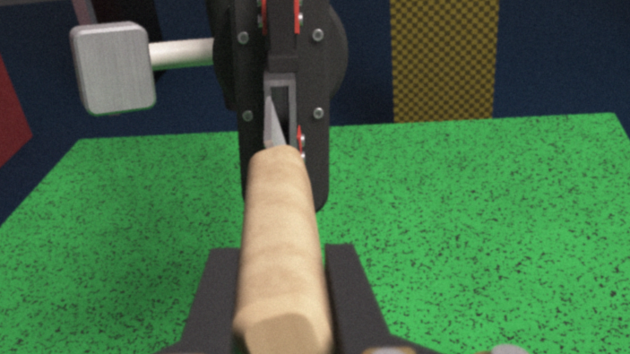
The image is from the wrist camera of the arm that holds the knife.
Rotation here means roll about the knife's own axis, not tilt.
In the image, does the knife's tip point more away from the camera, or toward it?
Away
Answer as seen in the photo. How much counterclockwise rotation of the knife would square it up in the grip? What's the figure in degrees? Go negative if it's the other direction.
-16
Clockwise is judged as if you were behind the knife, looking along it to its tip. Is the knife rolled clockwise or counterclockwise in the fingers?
Counterclockwise
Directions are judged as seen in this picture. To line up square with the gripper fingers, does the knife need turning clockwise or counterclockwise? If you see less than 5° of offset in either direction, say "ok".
Clockwise
